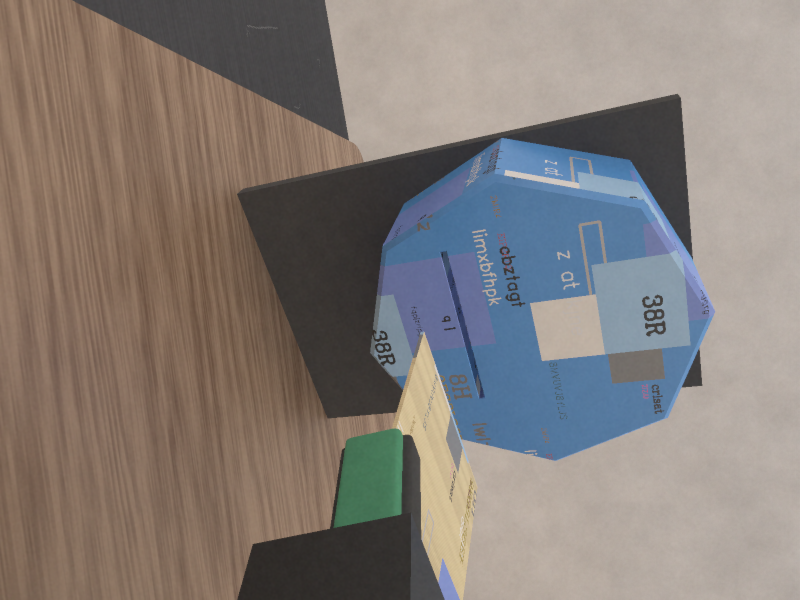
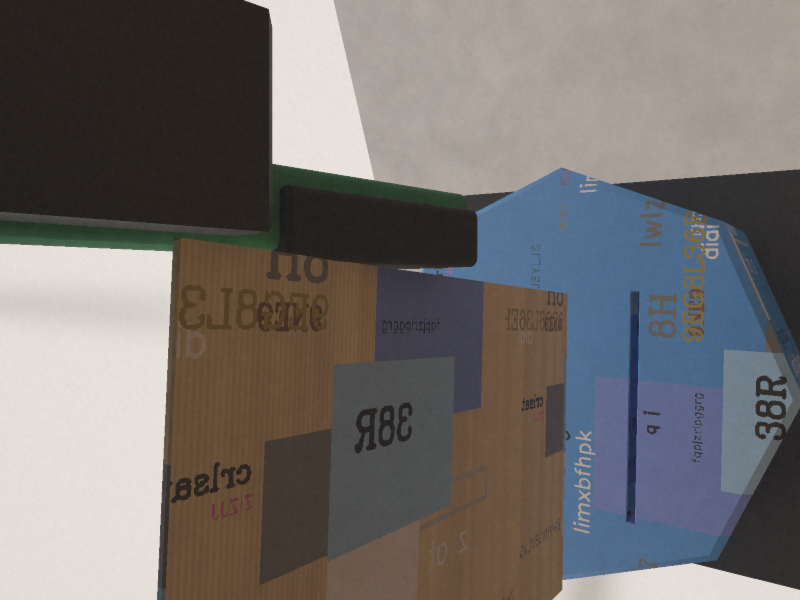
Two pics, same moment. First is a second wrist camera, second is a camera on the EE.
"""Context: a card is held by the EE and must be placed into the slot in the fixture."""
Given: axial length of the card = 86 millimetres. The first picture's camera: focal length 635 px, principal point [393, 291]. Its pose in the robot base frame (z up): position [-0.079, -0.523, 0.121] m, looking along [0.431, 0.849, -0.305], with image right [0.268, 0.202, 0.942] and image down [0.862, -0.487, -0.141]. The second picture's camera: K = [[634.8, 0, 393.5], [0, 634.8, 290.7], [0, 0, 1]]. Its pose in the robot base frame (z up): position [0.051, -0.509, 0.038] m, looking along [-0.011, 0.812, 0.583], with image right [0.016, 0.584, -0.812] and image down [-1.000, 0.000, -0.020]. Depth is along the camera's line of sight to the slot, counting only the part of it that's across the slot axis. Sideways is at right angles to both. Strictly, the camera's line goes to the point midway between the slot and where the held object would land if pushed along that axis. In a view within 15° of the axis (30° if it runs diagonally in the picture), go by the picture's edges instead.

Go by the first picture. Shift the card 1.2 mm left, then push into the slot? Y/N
No. Swing the card's tail end 3° towards the camera, pivoting on its tip. Then make that move, and slide it straight in.

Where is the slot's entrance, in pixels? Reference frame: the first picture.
[463, 329]

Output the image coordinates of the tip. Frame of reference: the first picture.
[451, 414]

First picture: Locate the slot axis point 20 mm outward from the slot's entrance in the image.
[456, 366]

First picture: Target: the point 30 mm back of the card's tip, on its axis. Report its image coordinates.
[432, 509]

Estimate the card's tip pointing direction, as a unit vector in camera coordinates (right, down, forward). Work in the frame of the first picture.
[0.21, -0.54, 0.82]

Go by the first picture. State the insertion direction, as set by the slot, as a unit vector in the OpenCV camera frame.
[0.20, -0.49, 0.85]

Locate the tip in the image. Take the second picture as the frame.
[563, 439]

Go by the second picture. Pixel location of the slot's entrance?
[632, 407]

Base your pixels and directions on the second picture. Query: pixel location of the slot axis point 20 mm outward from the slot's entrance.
[606, 421]

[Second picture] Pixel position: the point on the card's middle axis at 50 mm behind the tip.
[419, 498]

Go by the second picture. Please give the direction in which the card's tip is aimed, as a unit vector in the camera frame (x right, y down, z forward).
[0.56, 0.05, 0.82]

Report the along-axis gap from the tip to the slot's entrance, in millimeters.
41.4 mm

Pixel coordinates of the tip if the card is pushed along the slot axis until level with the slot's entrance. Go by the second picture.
[627, 406]

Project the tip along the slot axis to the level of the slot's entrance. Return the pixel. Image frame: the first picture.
[467, 328]

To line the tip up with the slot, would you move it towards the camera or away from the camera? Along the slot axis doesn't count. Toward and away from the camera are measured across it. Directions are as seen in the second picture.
Towards

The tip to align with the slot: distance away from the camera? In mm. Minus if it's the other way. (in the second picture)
-1.1
